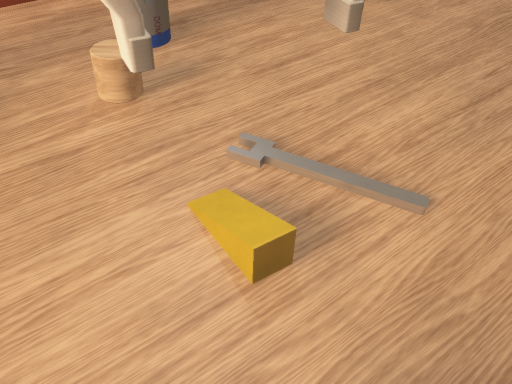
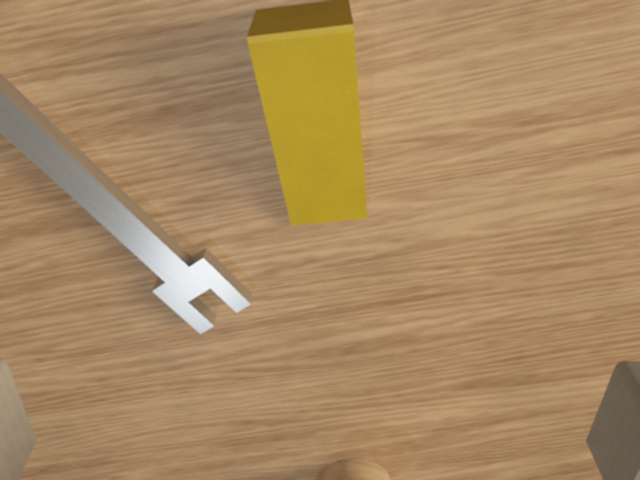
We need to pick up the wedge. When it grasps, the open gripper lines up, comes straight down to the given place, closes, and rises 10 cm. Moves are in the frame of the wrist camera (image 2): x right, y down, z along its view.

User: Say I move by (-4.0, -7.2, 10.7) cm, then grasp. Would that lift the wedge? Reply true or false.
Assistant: false

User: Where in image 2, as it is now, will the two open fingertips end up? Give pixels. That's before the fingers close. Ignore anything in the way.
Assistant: (57, 112) and (344, 114)

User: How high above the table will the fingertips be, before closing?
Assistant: 1.2 cm

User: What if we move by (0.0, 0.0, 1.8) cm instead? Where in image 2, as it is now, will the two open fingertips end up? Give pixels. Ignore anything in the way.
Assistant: (67, 378) and (558, 379)

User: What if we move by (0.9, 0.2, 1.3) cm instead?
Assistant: (102, 392) and (615, 393)

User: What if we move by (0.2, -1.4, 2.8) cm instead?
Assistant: (95, 303) and (550, 305)

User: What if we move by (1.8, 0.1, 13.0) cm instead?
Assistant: (233, 314) and (492, 315)

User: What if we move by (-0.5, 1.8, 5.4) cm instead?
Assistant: (103, 416) and (485, 417)
